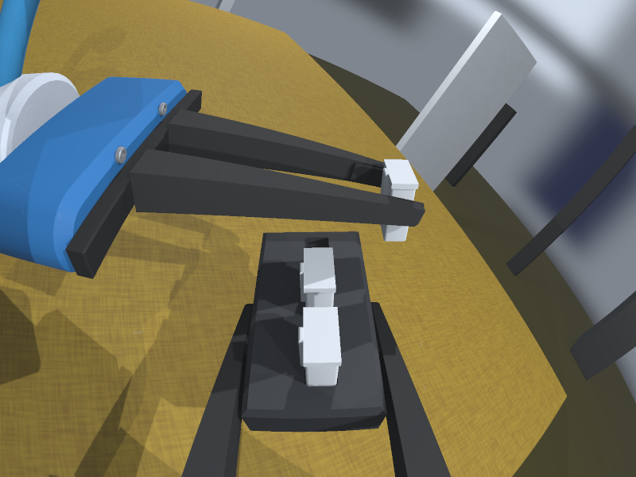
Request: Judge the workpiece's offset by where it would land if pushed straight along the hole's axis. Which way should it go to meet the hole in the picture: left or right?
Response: Left

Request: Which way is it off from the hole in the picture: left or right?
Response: Right

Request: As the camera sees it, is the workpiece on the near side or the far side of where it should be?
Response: the far side

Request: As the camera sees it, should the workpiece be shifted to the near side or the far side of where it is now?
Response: the near side
